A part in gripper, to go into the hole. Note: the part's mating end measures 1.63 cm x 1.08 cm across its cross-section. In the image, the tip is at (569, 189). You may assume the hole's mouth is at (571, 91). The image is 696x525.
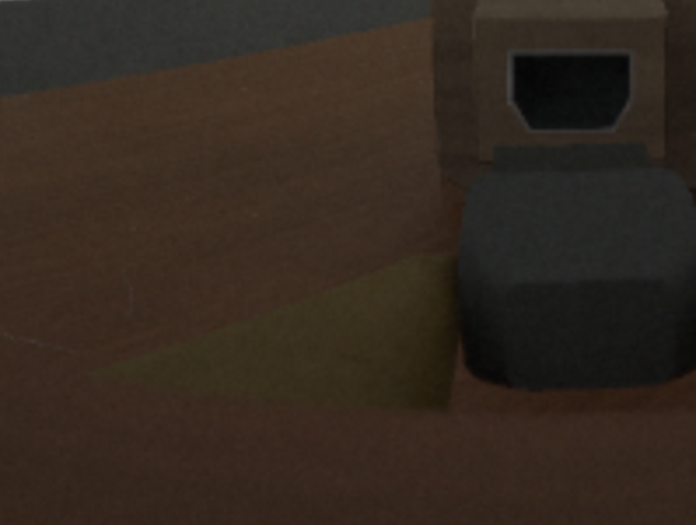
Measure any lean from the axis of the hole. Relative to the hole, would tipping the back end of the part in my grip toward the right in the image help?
No
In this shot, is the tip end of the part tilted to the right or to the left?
It's tilted to the left.
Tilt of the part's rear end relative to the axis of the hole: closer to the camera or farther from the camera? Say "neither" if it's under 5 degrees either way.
neither
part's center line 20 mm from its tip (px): (579, 262)
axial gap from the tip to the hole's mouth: 37.8 mm
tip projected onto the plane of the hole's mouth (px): (569, 91)
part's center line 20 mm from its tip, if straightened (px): (569, 269)
